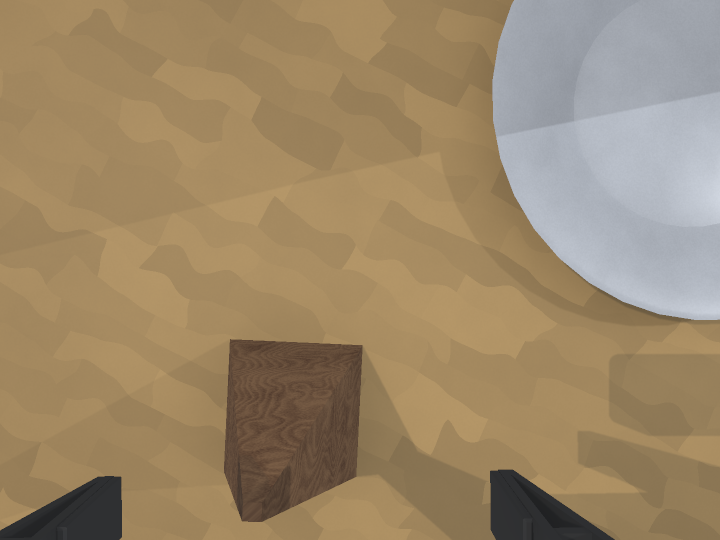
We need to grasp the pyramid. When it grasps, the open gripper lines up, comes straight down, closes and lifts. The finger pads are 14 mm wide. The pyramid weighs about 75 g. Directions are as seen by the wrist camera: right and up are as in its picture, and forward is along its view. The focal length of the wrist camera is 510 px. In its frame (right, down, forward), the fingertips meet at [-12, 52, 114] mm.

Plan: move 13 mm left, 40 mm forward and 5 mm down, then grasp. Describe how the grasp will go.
It's held firmly, and lifts cleanly.

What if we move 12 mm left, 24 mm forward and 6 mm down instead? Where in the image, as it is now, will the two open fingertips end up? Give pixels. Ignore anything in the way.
[119, 486] and [424, 481]

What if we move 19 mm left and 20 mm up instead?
[37, 417] and [406, 412]
